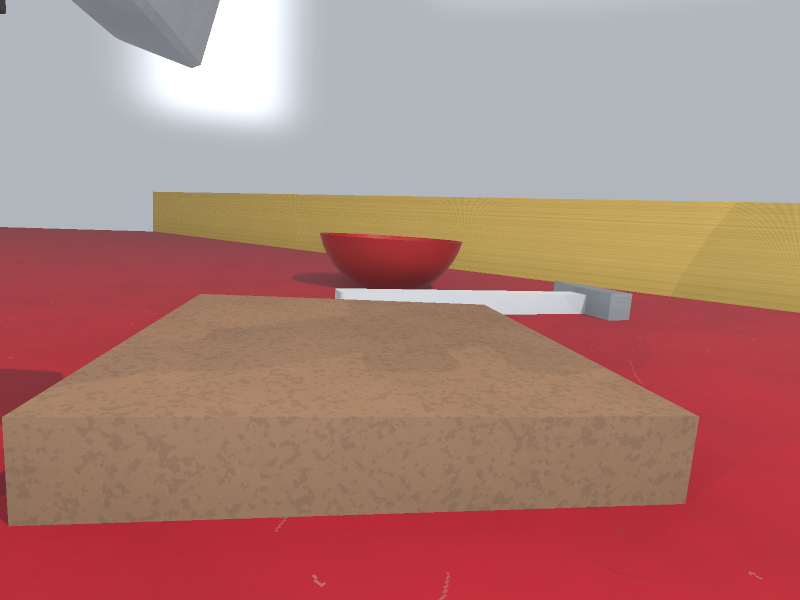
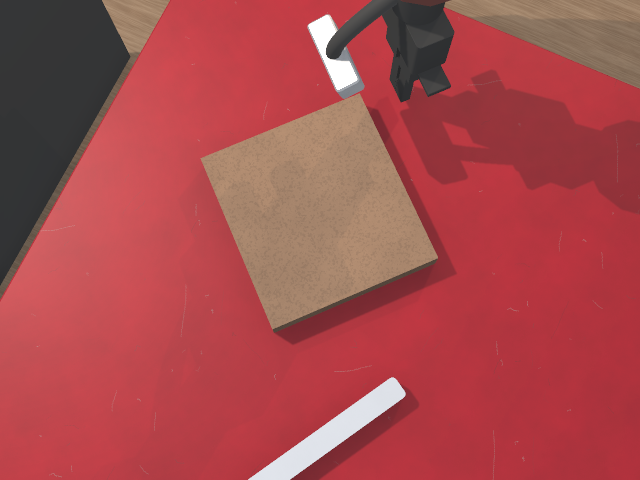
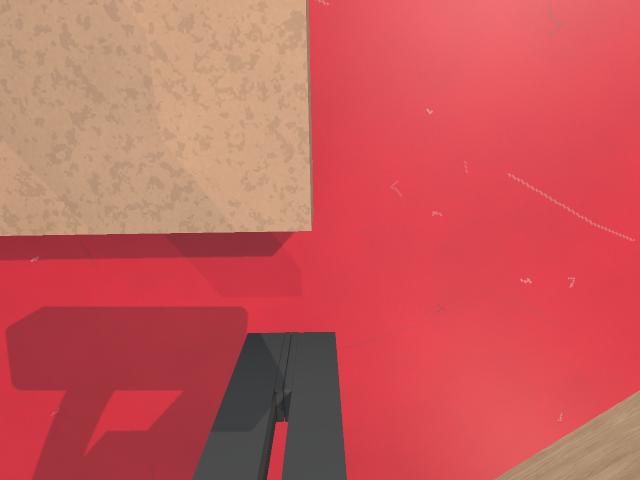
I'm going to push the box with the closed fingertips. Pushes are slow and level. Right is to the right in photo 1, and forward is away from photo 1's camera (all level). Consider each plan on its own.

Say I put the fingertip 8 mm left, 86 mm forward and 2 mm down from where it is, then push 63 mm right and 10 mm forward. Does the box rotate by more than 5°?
No.

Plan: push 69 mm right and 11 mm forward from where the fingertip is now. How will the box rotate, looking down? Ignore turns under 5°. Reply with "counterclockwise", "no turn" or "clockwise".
counterclockwise

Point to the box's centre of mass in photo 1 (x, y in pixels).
(359, 362)
